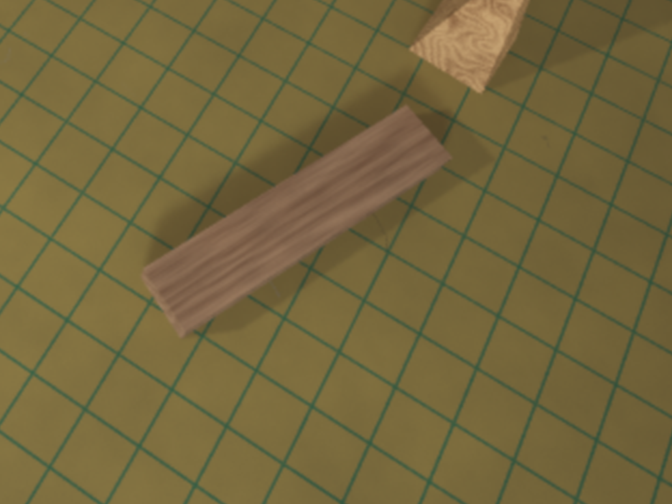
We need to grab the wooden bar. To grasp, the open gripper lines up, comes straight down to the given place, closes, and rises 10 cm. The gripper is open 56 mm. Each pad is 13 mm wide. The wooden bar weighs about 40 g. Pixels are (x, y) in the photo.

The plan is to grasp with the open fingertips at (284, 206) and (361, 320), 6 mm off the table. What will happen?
A finger hits the wooden bar on the way in.
